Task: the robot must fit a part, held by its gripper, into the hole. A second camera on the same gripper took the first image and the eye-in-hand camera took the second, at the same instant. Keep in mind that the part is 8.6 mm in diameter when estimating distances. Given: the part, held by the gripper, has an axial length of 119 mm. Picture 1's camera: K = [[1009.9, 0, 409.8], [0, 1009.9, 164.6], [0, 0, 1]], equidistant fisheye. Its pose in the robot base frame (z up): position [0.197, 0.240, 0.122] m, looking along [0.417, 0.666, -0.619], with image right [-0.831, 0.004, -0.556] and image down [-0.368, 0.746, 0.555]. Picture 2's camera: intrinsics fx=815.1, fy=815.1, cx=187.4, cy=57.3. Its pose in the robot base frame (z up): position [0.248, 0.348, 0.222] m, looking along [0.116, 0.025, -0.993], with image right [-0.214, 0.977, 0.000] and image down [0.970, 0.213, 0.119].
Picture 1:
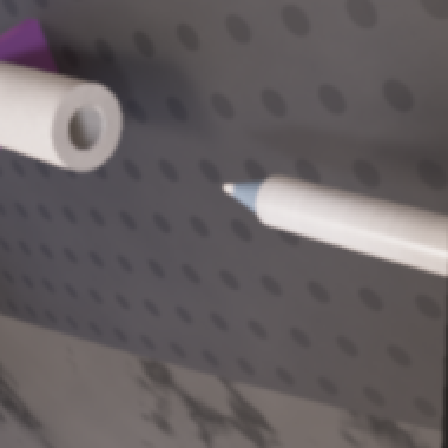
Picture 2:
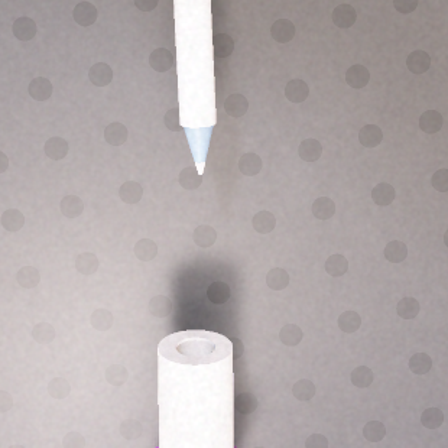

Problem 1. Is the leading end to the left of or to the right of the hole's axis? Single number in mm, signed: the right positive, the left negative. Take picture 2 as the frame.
1.6
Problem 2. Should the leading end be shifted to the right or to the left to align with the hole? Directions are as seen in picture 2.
Left
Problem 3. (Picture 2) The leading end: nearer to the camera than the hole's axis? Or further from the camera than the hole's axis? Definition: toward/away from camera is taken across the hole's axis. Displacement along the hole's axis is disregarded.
Nearer
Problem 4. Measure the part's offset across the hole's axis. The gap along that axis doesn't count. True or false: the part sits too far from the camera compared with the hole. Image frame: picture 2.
False
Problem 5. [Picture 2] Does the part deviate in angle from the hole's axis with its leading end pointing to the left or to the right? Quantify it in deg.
Right, 2°
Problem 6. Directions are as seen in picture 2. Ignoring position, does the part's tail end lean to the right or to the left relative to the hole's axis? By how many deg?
Left, 2°
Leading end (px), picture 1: (225, 186)
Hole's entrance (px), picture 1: (87, 127)
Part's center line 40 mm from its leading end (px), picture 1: (403, 234)
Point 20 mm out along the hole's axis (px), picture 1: (147, 144)
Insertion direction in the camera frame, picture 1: [-0.81, -0.19, 0.56]
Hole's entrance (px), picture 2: (195, 346)
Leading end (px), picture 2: (200, 174)
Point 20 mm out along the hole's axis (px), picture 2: (194, 269)
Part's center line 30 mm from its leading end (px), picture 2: (194, 48)
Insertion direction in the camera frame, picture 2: [0.01, 0.99, 0.12]
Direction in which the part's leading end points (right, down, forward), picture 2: [0.05, 0.99, 0.13]
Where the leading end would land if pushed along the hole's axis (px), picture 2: (202, 353)
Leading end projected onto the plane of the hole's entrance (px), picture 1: (78, 142)
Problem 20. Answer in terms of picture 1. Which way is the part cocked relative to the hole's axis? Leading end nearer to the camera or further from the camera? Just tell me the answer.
Further
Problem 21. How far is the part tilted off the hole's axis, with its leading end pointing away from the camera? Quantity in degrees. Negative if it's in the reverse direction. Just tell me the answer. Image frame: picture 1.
2
